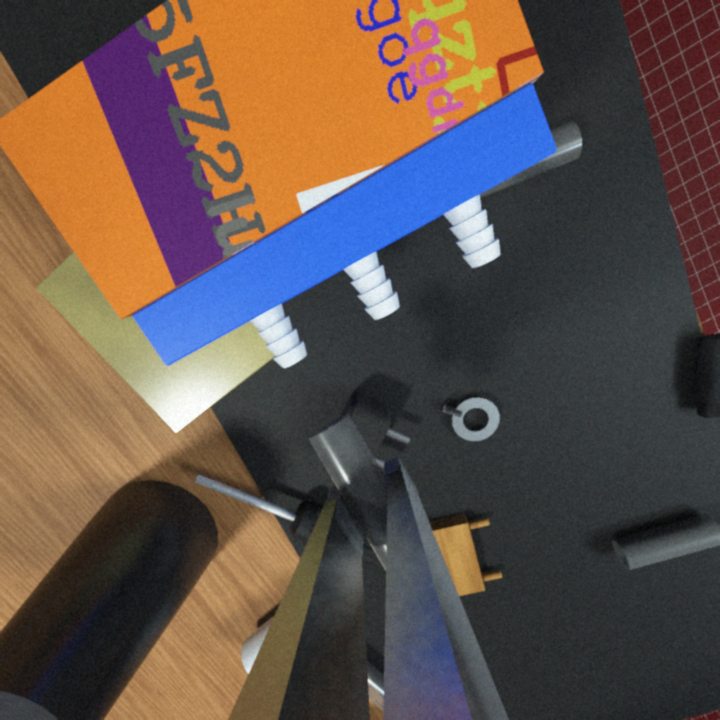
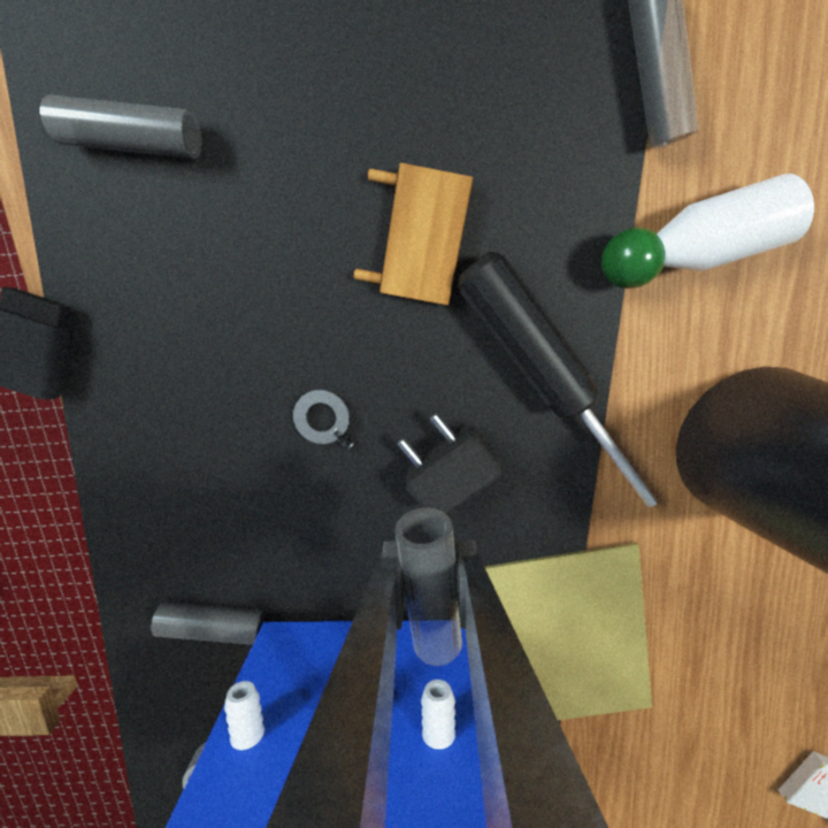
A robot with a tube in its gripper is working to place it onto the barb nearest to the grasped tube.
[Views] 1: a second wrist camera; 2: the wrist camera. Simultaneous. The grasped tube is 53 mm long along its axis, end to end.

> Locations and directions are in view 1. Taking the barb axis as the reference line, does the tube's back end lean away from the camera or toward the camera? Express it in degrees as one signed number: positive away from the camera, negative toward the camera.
-15
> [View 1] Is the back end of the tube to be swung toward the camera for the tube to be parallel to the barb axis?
no
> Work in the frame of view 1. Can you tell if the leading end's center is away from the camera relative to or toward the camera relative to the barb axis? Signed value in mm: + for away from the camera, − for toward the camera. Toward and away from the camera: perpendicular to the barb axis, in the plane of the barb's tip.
-4.8
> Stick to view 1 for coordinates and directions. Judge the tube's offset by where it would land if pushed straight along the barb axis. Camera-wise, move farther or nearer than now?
Farther
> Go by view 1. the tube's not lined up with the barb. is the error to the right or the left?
to the left
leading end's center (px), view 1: (328, 425)
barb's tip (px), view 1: (294, 361)
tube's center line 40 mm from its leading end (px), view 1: (385, 523)
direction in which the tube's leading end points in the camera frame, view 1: [-0.51, -0.86, 0.04]
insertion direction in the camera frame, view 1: [-0.47, -0.85, -0.22]
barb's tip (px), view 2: (437, 690)
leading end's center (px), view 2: (437, 642)
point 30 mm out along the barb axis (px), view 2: (436, 621)
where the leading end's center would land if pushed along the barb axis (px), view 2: (438, 702)
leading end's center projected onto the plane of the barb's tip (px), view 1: (291, 365)
